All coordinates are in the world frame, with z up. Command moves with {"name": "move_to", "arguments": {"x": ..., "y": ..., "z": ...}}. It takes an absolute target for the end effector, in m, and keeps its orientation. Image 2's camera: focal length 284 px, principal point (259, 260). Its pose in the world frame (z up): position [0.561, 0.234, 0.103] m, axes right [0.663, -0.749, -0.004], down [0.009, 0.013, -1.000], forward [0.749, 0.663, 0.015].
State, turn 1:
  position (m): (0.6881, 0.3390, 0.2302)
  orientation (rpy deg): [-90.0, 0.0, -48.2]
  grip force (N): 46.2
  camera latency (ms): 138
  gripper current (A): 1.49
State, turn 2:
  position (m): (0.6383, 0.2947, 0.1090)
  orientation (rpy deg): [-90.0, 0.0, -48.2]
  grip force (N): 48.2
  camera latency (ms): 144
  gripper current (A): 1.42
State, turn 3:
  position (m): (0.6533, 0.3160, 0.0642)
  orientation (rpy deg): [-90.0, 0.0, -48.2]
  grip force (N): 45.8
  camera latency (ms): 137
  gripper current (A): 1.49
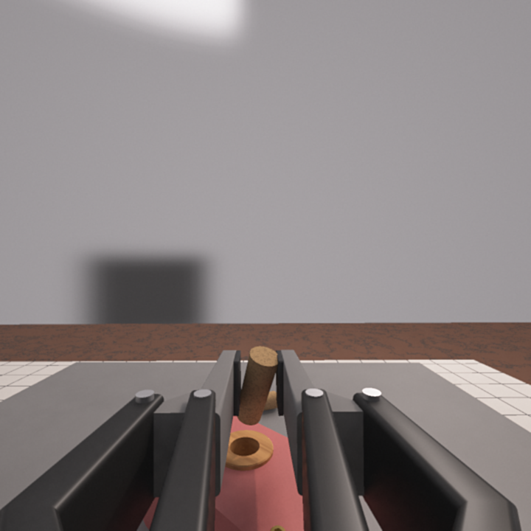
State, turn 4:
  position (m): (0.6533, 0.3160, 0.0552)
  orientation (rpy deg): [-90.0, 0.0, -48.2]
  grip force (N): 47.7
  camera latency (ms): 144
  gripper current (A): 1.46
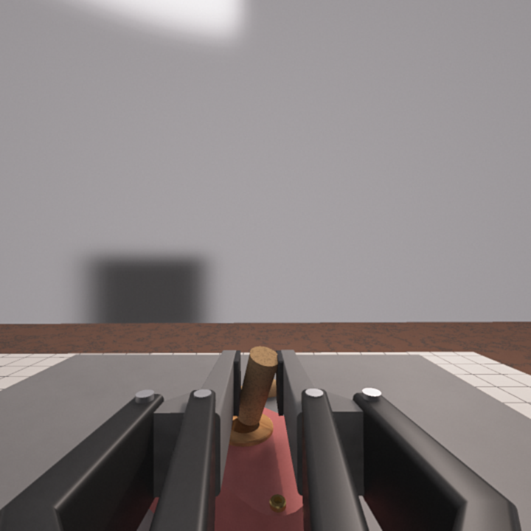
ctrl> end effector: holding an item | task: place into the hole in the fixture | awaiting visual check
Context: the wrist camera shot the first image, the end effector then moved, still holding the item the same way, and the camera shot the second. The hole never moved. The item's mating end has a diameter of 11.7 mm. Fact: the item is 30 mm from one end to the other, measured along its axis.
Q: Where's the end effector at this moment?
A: (0.6533, 0.3160, 0.0552)
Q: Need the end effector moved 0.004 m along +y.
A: {"name": "move_to", "arguments": {"x": 0.6533, "y": 0.3200, "z": 0.0552}}
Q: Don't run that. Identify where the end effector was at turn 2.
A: (0.6383, 0.2947, 0.1090)
